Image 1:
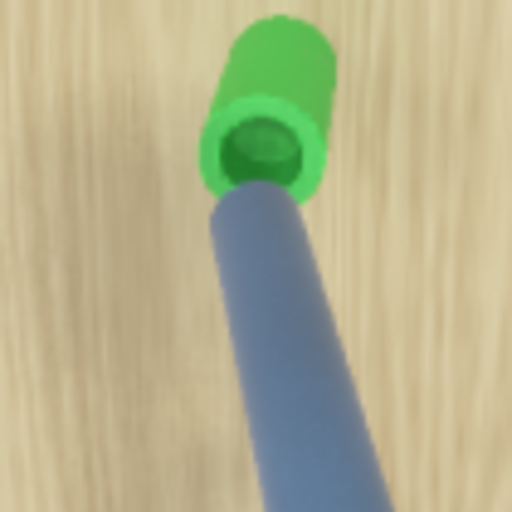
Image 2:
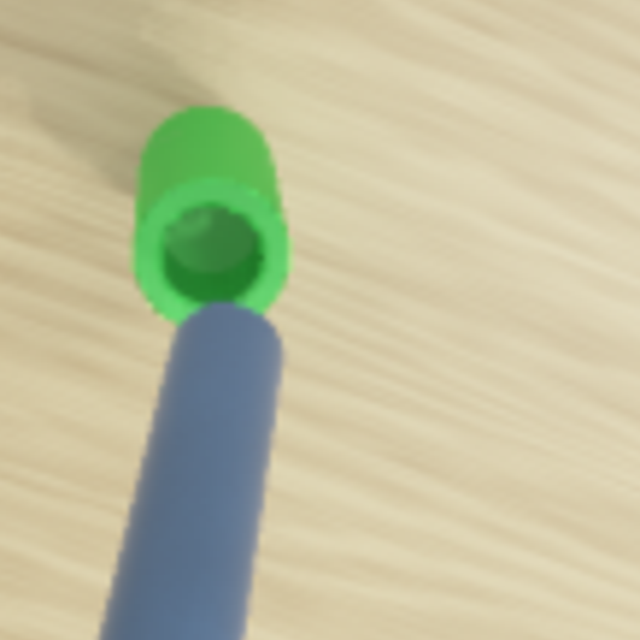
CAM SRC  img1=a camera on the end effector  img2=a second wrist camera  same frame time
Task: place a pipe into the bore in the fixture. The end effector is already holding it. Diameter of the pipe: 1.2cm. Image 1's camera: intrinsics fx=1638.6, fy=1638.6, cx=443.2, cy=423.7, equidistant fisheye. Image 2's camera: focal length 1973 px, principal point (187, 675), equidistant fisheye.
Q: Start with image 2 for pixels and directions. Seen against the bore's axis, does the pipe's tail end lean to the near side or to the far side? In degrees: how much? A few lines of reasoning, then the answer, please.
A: Leading end at (227, 354)
30 mm back along its center line: (197, 504)
If it were straight, that would be at (234, 459)
The difference has a component of 45.5 px to the far side
At about 10.27 px/mm, that's 45.5 / 10.27 = 4.4 mm
Its tail end leans asin(4.4 / 30) = 8° that way, so its leading end points to the near side
Final answer: Far side, 8 degrees
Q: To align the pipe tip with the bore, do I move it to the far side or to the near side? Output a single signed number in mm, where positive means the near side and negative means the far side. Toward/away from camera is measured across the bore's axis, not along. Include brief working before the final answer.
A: Image 2: leading end at (227, 354), bore at (211, 257)
Image 1: leading end at (255, 224), bore at (261, 158)
Let g be the gap along the axis, d the offset away from image 2's camera, and s the offset to the right in image 2
s ≈ 1.1 mm
In image 2 it looks 10.1 mm out along the axis: 0.27 g + 0.96 d - 0.01 s = 10.1
In image 1 it looks 8.3 mm out along the axis: 0.35 g - 0.56 d - 0.75 s = 8.3
Solving: g = 29.6 mm, d = 2.2 mm
Final answer: 2.2
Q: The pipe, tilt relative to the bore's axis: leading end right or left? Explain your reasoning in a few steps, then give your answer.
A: Leading end at (227, 354)
30 mm back along its center line: (197, 504)
If it were straight, that would be at (234, 459)
The difference has a component of 39.0 px left
At about 10.99 px/mm, that's 39.0 / 10.99 = 3.5 mm
Its tail end leans asin(3.5 / 30) = 7° that way, so its leading end points right
Final answer: Right
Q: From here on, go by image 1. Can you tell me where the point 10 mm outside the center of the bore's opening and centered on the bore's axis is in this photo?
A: (255, 182)
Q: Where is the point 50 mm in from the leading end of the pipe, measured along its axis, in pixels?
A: (308, 431)
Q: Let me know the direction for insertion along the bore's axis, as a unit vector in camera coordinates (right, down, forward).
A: [-0.02, -0.49, 0.87]
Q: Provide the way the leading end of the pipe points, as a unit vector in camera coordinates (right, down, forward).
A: [-0.20, -0.53, 0.83]
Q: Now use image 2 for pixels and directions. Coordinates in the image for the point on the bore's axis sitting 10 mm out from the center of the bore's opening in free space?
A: (212, 281)
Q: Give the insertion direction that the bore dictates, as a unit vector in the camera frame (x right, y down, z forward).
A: [0.00, -0.46, 0.89]
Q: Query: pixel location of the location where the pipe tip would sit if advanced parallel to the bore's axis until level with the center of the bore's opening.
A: (221, 275)
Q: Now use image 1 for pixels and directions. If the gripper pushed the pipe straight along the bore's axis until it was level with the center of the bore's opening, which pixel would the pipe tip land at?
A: (272, 146)
